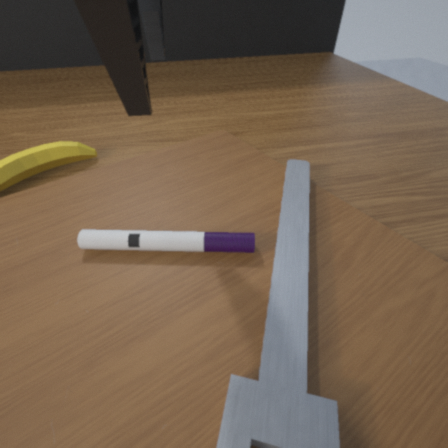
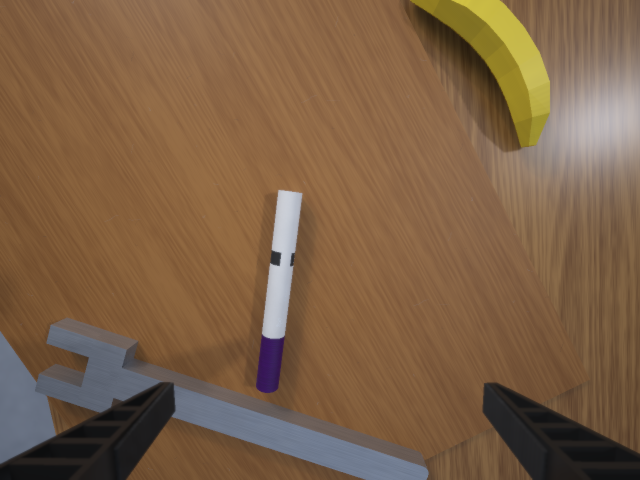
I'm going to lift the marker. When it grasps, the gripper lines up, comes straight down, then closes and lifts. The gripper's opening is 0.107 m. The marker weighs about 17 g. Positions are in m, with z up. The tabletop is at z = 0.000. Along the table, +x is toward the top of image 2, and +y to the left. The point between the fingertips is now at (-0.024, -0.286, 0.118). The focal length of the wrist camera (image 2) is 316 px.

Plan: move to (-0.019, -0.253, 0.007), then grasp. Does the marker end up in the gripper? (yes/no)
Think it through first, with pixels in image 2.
Open fingertips: (202, 291) and (355, 290)
Their height above the table: 0.007 m
Way in: clear.
The fingers overlap it by 0.009 m from their tips.
Width at the pads: 0.017 m
Once gripped, the pads press on it head-on.
Weight: about 17 g
Center of mass: (278, 293), 0.001 m horizontally from the middle of where it's gripped
The pads can hold that.
Answer: yes

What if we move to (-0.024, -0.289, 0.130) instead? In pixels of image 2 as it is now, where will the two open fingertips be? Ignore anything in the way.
(165, 418) and (509, 419)

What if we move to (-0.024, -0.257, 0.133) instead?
(56, 425) and (408, 427)
